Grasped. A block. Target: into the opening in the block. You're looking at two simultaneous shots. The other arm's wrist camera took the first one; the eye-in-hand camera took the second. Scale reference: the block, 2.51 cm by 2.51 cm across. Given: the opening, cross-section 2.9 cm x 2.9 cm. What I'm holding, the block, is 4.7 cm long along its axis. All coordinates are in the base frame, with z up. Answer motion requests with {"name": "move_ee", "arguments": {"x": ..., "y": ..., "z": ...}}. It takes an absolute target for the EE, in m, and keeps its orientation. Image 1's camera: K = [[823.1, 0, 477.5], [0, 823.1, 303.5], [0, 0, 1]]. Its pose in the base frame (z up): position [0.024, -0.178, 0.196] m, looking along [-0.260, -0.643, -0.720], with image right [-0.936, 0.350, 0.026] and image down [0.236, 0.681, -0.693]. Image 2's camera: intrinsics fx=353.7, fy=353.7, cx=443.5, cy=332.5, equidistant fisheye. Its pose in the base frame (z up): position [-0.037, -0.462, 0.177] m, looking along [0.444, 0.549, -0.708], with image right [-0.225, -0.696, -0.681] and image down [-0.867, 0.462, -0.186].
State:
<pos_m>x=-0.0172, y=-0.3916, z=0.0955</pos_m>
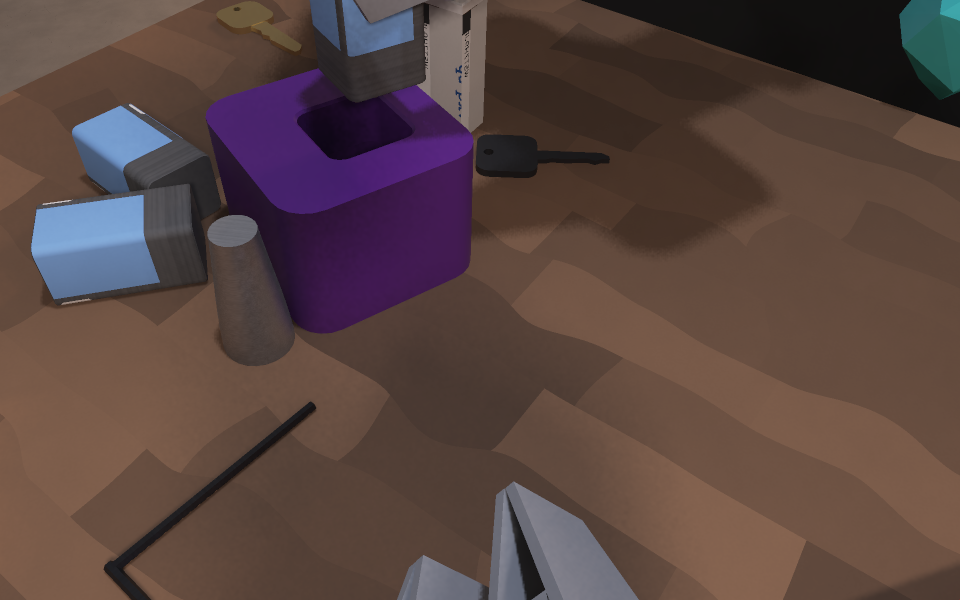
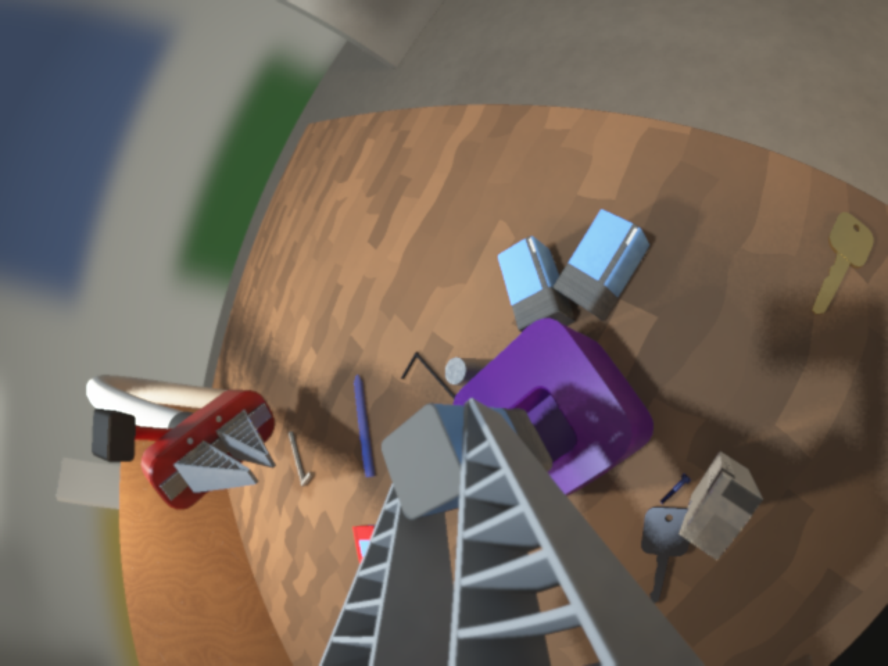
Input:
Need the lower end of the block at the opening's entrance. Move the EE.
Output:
{"name": "move_ee", "arguments": {"x": -0.0107, "y": -0.3932, "z": 0.0787}}
